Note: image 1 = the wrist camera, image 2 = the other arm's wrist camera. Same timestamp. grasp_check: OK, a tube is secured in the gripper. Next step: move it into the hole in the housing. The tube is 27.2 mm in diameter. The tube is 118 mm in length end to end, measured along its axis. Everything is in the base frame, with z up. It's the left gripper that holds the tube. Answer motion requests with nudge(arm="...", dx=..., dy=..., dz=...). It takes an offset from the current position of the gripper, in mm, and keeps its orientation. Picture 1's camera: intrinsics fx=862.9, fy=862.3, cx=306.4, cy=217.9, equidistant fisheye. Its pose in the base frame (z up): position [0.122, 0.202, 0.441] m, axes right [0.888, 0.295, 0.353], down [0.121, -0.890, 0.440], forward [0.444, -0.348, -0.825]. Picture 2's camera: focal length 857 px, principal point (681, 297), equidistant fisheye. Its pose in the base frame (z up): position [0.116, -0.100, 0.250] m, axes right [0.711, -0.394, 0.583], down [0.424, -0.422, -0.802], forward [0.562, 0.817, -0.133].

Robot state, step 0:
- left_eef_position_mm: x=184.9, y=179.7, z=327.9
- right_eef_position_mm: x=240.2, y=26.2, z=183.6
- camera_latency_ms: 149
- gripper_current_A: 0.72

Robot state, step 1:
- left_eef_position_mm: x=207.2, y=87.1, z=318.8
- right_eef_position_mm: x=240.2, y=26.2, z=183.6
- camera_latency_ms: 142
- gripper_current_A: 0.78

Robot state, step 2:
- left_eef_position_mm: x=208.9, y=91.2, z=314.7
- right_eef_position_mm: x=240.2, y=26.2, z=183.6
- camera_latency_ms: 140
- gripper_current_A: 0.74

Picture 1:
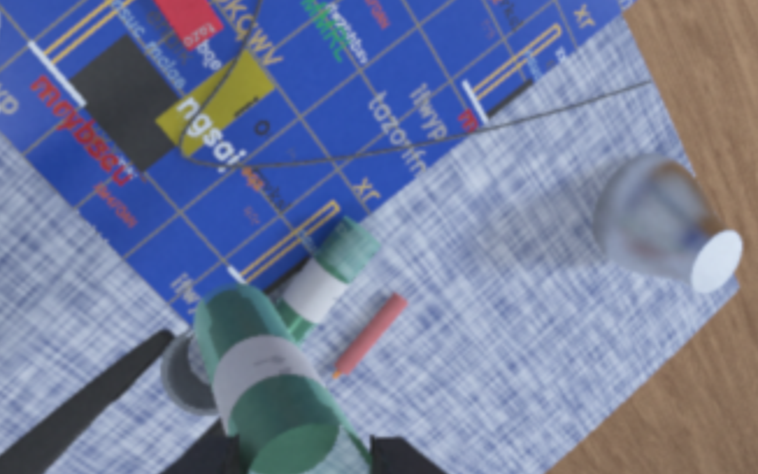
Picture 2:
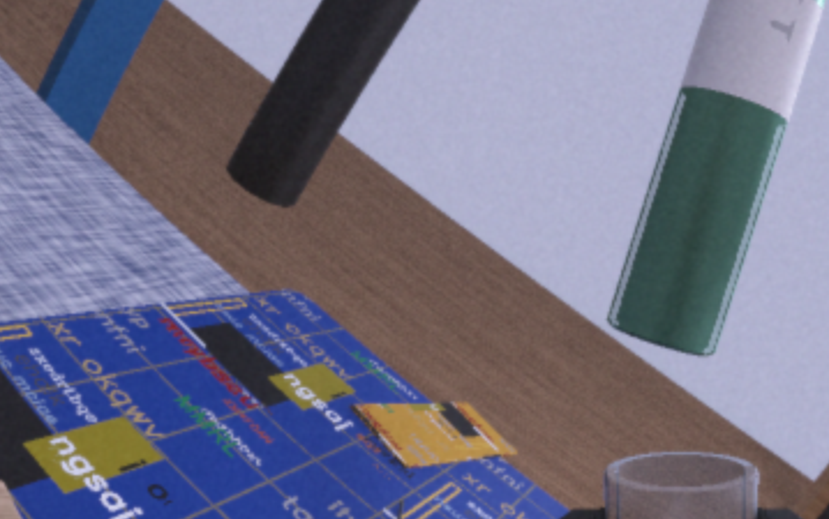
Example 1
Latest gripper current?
0.74 A
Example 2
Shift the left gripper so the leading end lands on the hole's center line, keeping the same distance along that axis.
nudge(arm="left", dx=-9.5, dy=-22.4, dz=5.1)
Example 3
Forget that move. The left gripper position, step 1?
x=207.2, y=87.1, z=318.8
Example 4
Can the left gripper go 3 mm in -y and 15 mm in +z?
nudge(arm="left", dx=0.0, dy=-3.0, dz=15.0)
